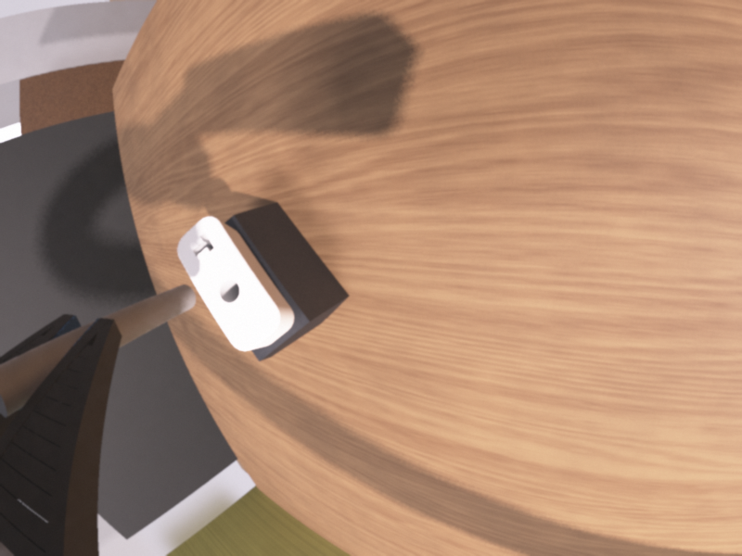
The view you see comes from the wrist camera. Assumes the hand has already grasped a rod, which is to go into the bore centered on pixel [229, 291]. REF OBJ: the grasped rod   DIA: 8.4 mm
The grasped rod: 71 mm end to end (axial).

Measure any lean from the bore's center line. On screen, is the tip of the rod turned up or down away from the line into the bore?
up

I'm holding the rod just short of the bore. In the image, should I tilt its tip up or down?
Down

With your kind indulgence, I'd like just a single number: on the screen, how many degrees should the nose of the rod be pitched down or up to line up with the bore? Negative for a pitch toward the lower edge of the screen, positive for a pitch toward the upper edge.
-18°

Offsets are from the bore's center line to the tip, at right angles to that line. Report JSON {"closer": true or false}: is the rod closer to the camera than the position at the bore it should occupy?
{"closer": false}

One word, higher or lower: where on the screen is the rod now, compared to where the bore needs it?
lower
